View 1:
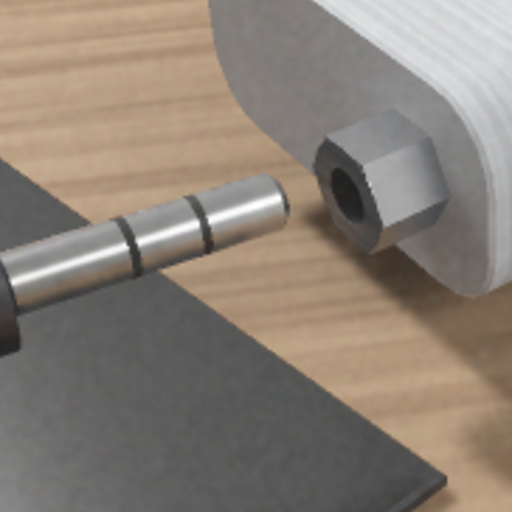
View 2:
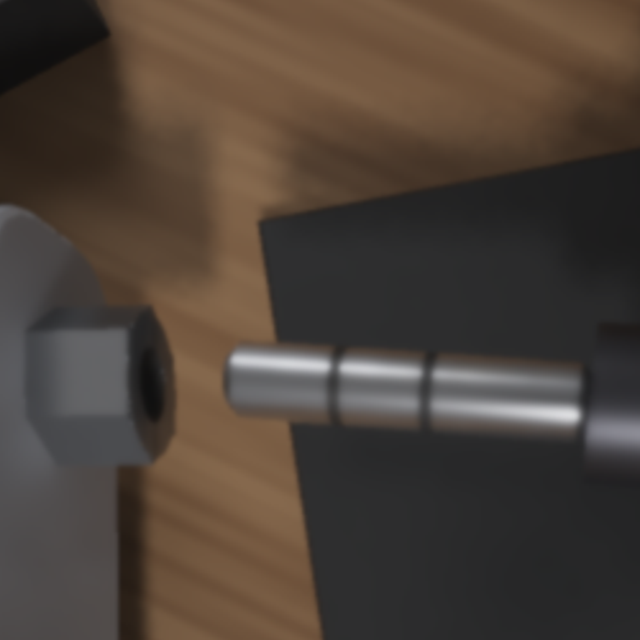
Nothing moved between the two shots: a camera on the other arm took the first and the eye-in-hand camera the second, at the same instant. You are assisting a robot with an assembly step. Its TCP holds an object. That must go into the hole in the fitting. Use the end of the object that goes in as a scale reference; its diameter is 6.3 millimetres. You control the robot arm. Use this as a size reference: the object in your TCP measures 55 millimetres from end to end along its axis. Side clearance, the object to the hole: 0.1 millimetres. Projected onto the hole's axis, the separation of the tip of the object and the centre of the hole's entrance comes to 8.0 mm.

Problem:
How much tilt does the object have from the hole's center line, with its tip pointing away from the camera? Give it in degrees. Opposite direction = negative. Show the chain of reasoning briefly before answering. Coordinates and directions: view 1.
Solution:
Tip at (280, 199)
20 mm back along its center line: (96, 257)
If it were straight, that would be at (105, 274)
The difference has a component of 2.3 px further from the camera
At about 2.73 px/mm, that's 2.3 / 2.73 = 0.8 mm
Its back end leans asin(0.8 / 20) = 2° that way, so its tip points nearer to the camera
Final answer: -2
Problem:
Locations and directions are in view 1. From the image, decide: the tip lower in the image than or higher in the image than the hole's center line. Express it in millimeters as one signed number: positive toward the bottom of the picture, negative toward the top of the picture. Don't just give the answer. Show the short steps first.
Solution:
Tip at (280, 199), hole at (347, 196)
Gap along the axis ≈ 8.0 mm
Pushed straight in, it lands at (344, 171)
Its miss has a component of 24.4 px toward the top of the picture
Scale that way ≈ 9.36 px/mm
Offset = 24.4 / 9.36 = 2.6 mm
Final answer: -2.6
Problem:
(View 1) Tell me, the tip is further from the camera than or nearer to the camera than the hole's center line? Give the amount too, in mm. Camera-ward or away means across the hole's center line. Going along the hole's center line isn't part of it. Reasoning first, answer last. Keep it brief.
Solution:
View 1: tip at (280, 199), hole at (347, 196)
View 2: tip at (231, 378), hole at (152, 385)
Let g be the gap along the axis, d the offset away from view 1's camera, and s the offset downward in view 1
s ≈ -2.6 mm
In view 1 it looks 6.5 mm out along the axis: 0.91 g + 0.41 d = 6.5
In view 2 it looks -0.4 mm across the axis (down is positive): 0.87 d - 0.5 s = -0.4
Solving: g = 8.0 mm, d = -2.0 mm
Final answer: 2.0 mm nearer
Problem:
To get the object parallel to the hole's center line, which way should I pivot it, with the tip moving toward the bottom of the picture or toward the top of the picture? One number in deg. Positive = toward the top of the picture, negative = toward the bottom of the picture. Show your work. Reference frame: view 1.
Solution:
Tip at (280, 199)
20 mm back along its center line: (96, 257)
If it were straight, that would be at (105, 274)
The difference has a component of 20.4 px toward the top of the picture
At about 10.21 px/mm, that's 20.4 / 10.21 = 2.0 mm
Its back end leans asin(2.0 / 20) = 6° that way, so its tip points toward the bottom of the picture
Final answer: 6
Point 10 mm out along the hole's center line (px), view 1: (267, 231)
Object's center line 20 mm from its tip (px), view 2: (467, 395)
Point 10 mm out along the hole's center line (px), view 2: (264, 382)
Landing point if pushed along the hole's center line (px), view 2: (139, 380)
